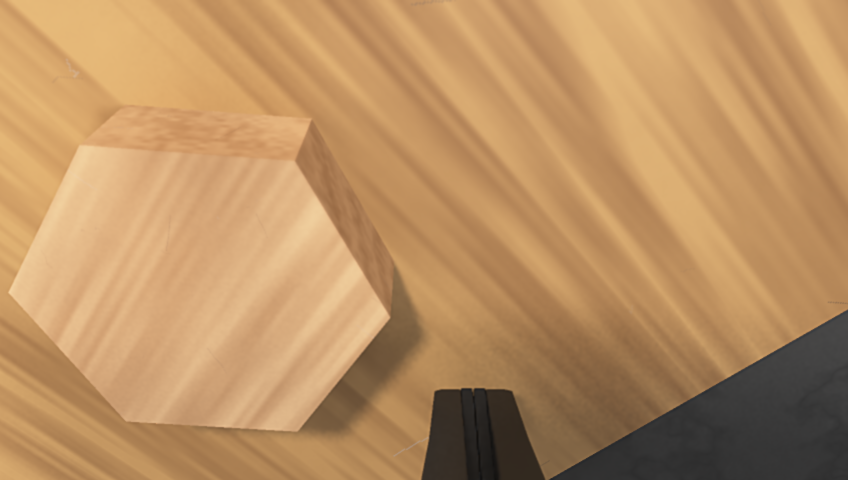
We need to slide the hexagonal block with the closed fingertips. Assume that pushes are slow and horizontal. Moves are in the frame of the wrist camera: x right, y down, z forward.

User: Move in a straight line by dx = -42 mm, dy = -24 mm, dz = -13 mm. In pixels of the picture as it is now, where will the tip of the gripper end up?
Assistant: [255, 289]

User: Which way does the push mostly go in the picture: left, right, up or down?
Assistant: left

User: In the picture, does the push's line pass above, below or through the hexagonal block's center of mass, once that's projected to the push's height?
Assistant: Through it

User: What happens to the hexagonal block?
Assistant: It slides along with almost no turn.
